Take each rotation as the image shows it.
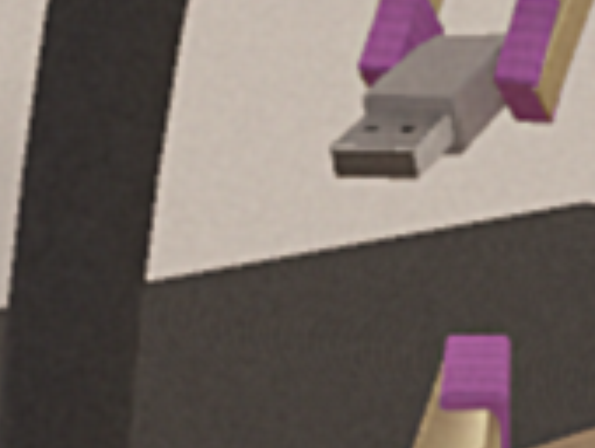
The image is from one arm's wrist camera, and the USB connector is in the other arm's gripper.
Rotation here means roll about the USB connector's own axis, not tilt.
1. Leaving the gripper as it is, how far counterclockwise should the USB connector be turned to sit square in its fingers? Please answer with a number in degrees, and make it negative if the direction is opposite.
-5
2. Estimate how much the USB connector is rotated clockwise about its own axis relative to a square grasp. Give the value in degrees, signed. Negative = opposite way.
-5
